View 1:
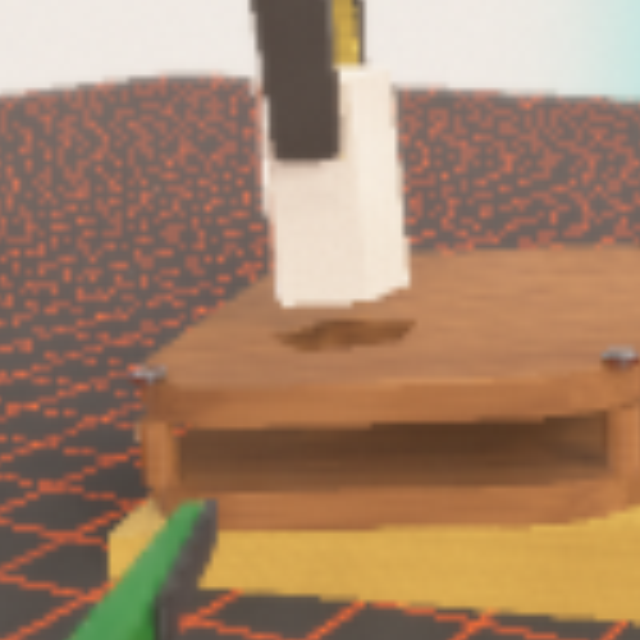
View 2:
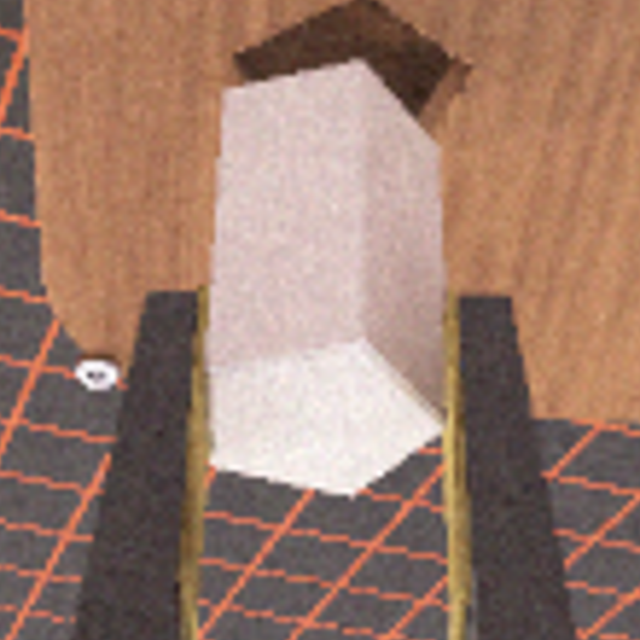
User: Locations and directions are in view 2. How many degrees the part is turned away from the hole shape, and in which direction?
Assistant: 15.2° clockwise
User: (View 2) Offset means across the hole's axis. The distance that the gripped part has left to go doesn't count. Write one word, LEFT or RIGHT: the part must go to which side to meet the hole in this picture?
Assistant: RIGHT
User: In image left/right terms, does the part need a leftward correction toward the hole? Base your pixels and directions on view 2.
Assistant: No
